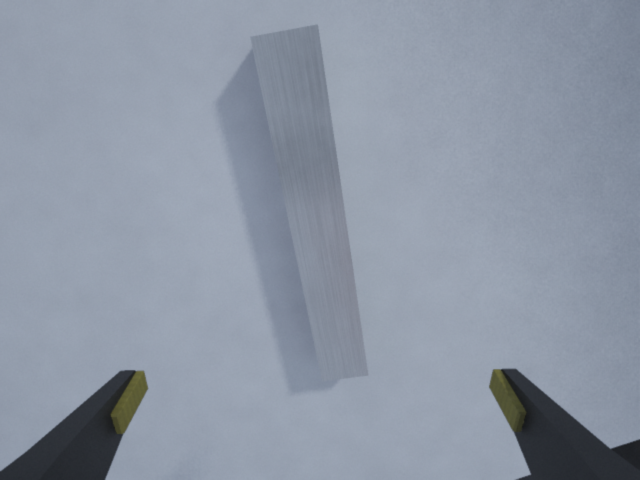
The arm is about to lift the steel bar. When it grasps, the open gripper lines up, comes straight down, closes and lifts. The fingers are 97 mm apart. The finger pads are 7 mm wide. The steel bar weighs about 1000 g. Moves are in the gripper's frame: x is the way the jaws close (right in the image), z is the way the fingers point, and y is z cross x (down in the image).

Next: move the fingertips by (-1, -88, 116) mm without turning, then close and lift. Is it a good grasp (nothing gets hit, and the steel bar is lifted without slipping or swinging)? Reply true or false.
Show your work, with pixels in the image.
Open fingertips: (212, 51) and (420, 50)
Their height above the table: 13 mm
Way in: clear.
The fingers overlap it by 9 mm from their tips.
Width at the pads: 30 mm
Once gripped, the pads press on it about 5° from head-on.
Weight: about 1000 g
Center of mass: (320, 230), 92 mm horizontally from the middle of where it's gripped
That's more twist than the pads can resist.
Answer: false
